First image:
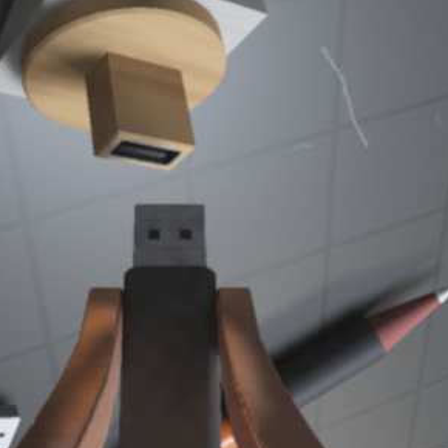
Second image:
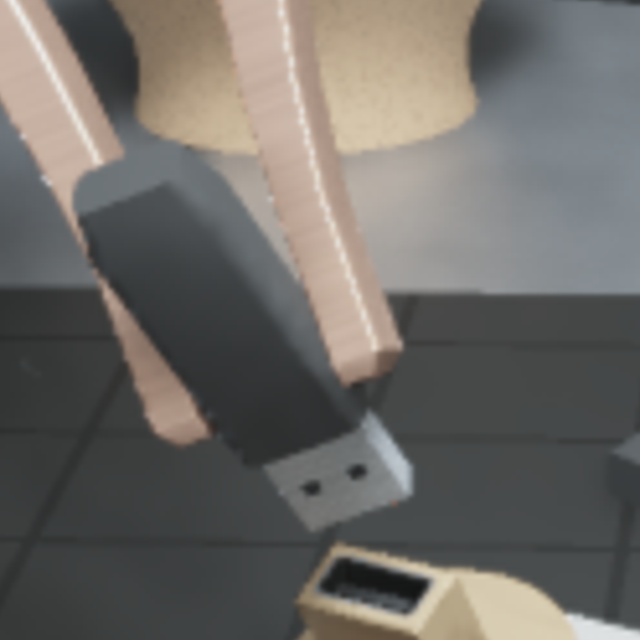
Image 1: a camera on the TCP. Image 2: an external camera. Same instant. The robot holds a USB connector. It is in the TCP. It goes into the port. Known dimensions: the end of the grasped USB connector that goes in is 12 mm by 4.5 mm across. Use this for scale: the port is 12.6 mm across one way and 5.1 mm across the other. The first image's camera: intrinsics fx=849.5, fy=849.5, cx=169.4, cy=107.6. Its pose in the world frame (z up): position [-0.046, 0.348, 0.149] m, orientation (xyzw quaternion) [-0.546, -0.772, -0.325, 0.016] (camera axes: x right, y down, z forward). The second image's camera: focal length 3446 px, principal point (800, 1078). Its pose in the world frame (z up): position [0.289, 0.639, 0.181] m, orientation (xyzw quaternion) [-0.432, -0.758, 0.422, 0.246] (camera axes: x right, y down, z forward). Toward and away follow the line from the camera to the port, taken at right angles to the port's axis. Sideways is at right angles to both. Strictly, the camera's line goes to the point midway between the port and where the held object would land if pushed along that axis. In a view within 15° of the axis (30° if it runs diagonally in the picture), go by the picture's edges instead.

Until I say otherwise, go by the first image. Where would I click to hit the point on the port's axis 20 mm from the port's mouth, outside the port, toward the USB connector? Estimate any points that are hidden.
(161, 255)

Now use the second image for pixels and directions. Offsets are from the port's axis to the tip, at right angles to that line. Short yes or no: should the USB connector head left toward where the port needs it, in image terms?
Yes

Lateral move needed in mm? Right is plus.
-2.6 mm

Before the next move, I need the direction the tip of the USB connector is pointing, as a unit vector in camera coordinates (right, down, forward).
[0.37, 0.52, 0.77]

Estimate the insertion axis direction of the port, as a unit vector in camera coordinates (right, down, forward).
[0.23, 0.55, 0.80]

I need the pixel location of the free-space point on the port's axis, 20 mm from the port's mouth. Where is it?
(311, 457)

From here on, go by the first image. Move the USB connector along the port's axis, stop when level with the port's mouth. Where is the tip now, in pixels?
(159, 149)

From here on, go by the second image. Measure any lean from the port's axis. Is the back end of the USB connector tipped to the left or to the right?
left

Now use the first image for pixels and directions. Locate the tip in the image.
(169, 209)

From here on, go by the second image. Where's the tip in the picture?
(360, 500)

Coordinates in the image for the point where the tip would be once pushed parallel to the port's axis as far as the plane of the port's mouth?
(397, 576)

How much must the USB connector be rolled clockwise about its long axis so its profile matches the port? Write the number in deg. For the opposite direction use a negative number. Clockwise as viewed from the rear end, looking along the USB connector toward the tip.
33

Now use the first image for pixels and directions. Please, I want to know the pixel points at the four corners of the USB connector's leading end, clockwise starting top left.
(134, 203), (205, 203), (204, 215), (135, 215)

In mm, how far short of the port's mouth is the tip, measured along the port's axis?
12.0 mm

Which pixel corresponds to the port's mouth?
(145, 153)

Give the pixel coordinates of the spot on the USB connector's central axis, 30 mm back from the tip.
(169, 387)

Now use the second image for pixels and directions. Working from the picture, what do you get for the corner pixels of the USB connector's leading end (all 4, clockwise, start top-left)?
(309, 503), (411, 466), (411, 497), (309, 533)

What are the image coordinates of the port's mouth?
(374, 585)

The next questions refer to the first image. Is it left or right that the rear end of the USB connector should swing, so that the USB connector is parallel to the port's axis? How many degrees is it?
right, 9 degrees

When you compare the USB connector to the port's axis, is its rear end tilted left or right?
left
